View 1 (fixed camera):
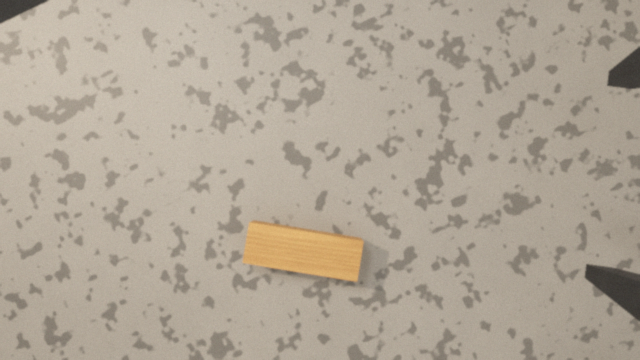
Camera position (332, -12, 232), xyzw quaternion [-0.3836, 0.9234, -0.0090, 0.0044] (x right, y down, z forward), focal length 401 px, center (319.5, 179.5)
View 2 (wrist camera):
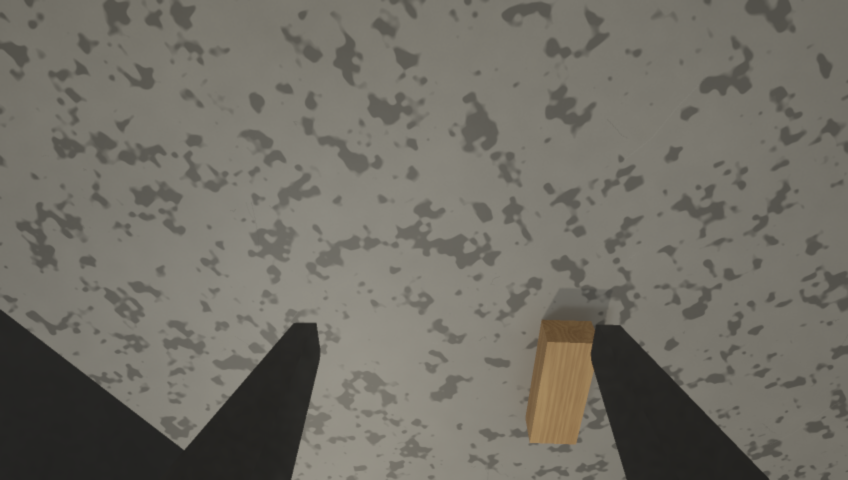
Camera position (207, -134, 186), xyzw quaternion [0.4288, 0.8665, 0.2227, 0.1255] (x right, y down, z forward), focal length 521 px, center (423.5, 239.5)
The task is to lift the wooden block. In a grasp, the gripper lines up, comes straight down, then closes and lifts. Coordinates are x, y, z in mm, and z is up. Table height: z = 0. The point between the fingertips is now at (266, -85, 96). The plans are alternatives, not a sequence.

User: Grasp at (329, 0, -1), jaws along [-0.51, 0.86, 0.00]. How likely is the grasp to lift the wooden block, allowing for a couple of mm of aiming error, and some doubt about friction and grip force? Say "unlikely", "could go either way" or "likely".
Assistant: unlikely

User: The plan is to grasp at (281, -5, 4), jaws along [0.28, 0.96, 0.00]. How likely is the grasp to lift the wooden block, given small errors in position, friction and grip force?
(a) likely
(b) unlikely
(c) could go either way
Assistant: b

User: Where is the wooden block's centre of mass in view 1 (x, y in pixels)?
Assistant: (303, 249)
